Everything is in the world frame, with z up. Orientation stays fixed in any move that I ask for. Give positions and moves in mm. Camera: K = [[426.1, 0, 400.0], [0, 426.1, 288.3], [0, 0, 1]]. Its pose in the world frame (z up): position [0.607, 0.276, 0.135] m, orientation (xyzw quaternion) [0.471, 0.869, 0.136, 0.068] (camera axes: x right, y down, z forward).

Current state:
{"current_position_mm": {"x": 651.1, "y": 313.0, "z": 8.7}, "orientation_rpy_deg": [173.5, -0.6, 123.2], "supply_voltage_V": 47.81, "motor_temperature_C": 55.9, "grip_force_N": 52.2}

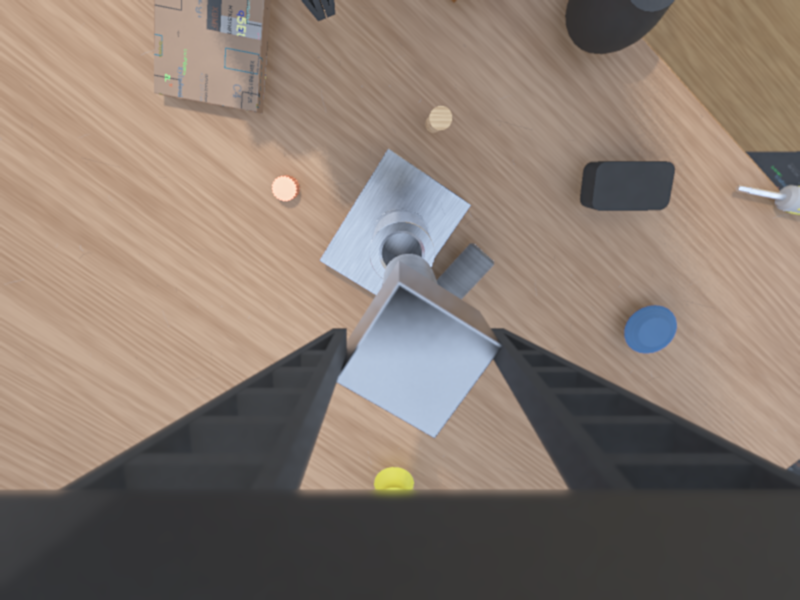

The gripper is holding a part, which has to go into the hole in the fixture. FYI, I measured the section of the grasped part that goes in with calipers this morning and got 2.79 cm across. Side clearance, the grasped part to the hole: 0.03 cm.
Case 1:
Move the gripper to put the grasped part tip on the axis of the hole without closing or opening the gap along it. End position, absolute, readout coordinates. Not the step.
{"x": 653.0, "y": 310.9, "z": 8.7}
